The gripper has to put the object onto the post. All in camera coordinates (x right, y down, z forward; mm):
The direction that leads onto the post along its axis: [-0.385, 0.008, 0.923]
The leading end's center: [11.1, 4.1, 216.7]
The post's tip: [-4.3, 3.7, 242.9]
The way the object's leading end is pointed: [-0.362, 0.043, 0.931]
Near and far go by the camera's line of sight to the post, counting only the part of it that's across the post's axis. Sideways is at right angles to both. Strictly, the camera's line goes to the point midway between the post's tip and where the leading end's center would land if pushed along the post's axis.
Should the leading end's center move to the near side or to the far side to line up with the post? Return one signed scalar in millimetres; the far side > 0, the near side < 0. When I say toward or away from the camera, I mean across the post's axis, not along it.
-4.1
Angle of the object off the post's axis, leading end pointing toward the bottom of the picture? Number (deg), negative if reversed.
2
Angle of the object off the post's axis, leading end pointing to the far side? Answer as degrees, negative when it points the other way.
1
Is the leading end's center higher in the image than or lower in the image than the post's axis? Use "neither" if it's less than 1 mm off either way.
neither
